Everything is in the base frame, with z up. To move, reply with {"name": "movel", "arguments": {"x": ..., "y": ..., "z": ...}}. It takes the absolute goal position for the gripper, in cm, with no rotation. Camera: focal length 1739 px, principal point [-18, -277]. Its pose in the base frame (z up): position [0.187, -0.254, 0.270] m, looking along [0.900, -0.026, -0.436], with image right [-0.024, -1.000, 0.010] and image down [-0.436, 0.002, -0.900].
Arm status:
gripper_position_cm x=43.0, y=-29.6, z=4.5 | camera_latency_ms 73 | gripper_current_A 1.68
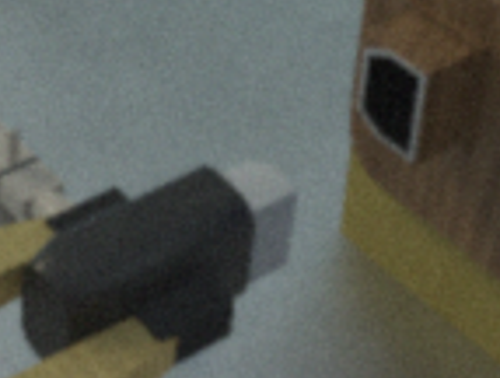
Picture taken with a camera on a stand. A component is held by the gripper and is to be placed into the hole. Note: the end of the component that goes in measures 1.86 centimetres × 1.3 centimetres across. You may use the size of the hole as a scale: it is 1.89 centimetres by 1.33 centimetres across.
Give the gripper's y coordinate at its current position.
-29.6
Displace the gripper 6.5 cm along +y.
{"name": "movel", "arguments": {"x": 43.0, "y": -23.1, "z": 4.5}}
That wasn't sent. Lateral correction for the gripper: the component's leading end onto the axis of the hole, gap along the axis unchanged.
{"name": "movel", "arguments": {"x": 42.9, "y": -29.7, "z": 5.9}}
